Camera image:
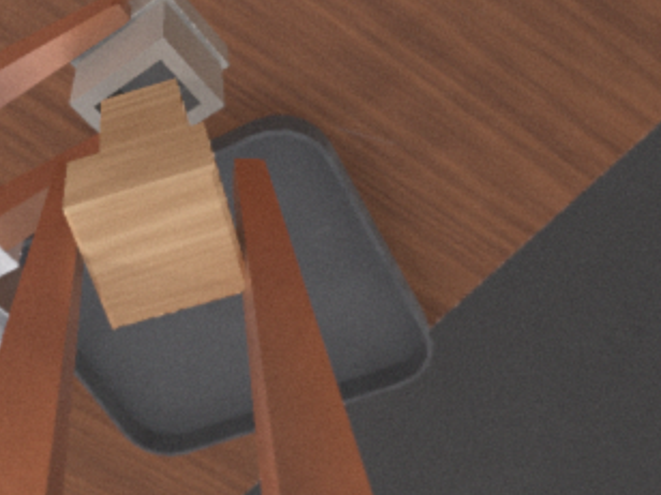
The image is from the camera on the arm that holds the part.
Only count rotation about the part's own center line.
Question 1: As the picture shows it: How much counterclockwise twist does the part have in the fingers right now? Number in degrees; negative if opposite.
17

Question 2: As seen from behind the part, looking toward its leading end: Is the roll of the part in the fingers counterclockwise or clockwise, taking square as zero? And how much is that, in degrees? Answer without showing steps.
counterclockwise, 17°
